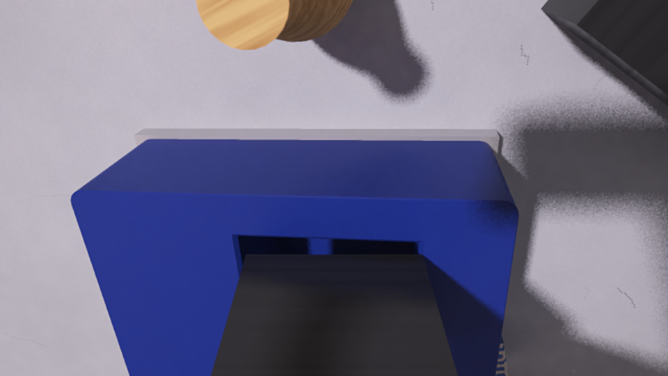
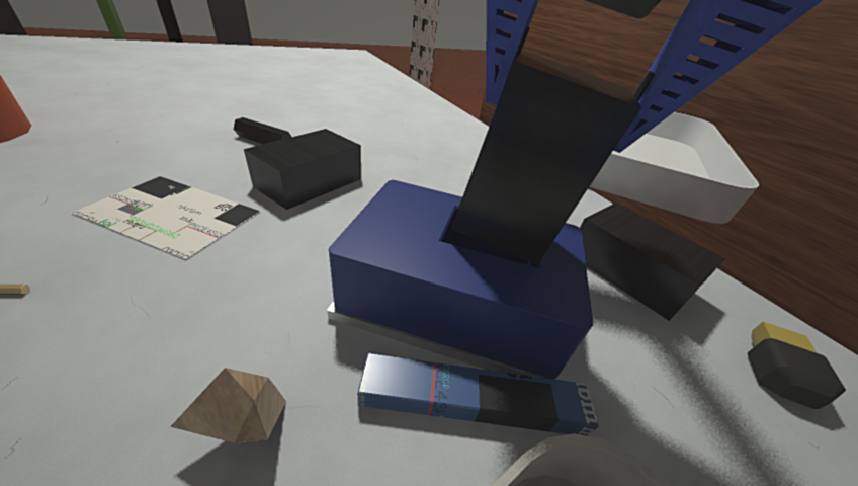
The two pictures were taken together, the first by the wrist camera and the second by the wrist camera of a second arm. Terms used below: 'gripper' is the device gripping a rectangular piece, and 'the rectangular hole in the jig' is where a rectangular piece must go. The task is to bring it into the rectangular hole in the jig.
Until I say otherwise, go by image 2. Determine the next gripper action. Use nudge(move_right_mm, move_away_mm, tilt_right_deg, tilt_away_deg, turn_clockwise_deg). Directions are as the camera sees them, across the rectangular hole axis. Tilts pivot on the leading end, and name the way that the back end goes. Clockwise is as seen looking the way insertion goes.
nudge(-1.9, 0.1, -8, 0, -3)
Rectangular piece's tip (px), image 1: (334, 302)
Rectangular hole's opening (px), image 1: (328, 293)
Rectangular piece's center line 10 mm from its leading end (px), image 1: (334, 332)
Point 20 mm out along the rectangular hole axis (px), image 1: (314, 355)
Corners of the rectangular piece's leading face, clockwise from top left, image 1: (246, 254), (422, 254), (413, 345), (255, 345)
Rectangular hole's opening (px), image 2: (493, 233)
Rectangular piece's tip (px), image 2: (498, 229)
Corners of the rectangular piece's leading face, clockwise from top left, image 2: (466, 199), (542, 231), (537, 265), (450, 228)
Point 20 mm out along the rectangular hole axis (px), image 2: (504, 197)
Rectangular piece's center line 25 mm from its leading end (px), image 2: (521, 183)
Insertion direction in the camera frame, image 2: [-0.12, 0.76, 0.63]
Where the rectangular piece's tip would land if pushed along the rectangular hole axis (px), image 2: (497, 235)
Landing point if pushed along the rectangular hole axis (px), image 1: (335, 294)
